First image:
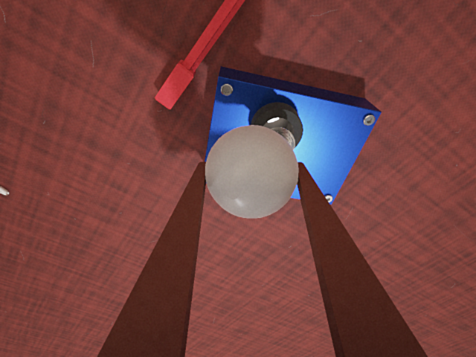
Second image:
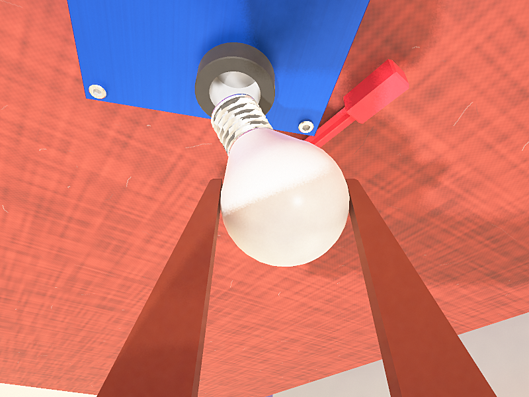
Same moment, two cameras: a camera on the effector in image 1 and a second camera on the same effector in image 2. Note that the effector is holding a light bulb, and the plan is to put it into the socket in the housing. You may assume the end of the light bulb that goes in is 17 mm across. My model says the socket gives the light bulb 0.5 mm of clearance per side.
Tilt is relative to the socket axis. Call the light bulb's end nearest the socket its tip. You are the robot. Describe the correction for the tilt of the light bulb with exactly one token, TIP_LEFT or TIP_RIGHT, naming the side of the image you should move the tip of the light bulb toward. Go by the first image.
TIP_LEFT
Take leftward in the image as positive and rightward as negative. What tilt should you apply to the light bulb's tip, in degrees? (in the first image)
21°
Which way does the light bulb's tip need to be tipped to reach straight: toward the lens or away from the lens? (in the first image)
Toward the lens, by 16°.
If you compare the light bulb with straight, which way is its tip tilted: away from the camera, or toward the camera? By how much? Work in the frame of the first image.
Away from the camera, 16 degrees
